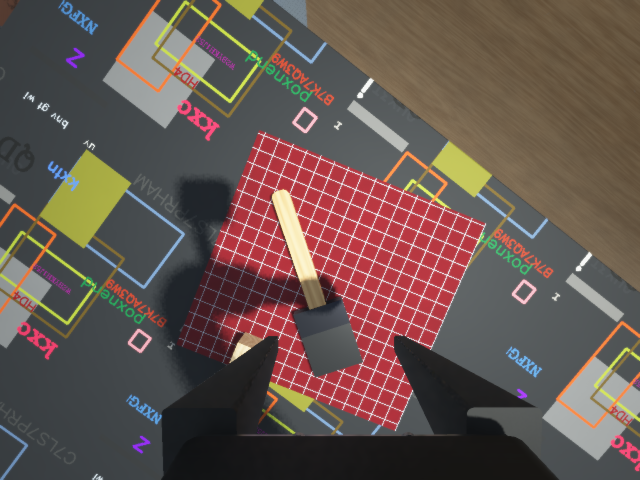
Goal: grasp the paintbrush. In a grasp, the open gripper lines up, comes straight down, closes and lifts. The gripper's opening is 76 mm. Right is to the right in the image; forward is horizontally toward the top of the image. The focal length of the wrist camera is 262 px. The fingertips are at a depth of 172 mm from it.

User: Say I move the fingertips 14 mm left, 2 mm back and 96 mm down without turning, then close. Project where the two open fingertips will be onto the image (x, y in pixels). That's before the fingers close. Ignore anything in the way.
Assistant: (280, 303) and (354, 303)

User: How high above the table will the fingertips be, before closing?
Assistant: 17 mm

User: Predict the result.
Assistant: The fingers miss it, and close on air.

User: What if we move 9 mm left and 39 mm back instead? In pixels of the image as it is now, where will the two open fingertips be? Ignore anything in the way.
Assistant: (265, 401) and (379, 400)

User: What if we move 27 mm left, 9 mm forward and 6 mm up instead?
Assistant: (233, 333) and (353, 333)
